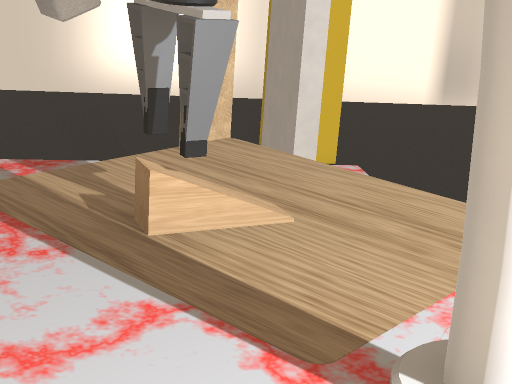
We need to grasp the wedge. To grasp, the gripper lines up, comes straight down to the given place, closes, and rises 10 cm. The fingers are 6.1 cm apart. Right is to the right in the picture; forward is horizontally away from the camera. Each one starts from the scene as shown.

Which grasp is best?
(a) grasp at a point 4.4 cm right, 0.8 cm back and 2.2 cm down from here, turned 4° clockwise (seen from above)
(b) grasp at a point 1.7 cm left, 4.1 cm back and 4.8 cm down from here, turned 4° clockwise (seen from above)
(b)
